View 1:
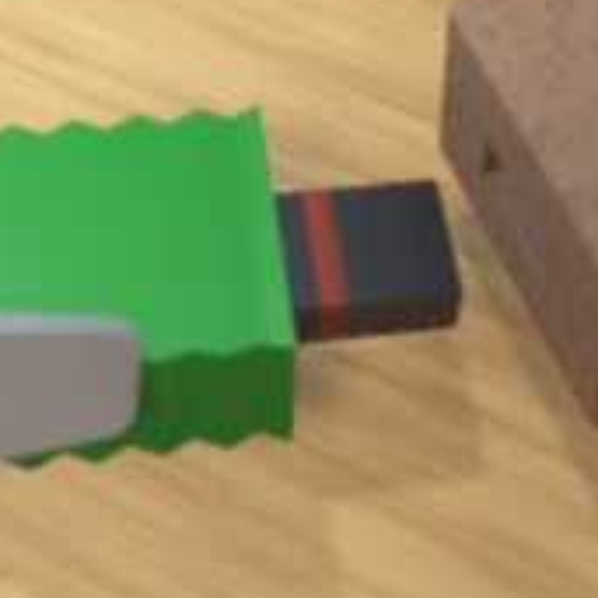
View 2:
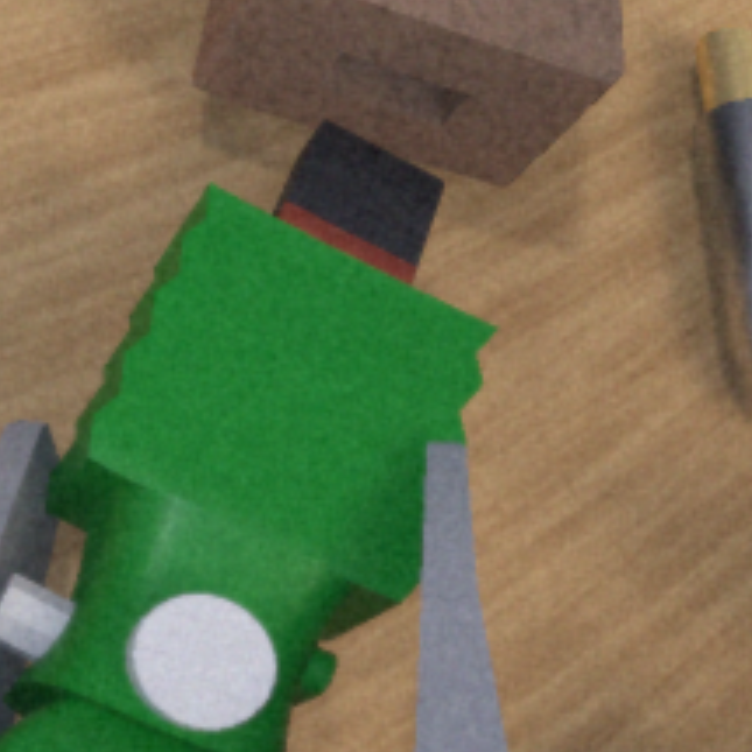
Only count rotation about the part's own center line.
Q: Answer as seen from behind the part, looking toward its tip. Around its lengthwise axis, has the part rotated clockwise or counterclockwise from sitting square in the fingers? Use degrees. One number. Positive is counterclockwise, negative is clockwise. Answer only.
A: -28

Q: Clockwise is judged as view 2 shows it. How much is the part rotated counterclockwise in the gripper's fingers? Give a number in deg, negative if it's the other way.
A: -28

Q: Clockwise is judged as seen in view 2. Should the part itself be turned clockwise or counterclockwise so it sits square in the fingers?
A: Counterclockwise
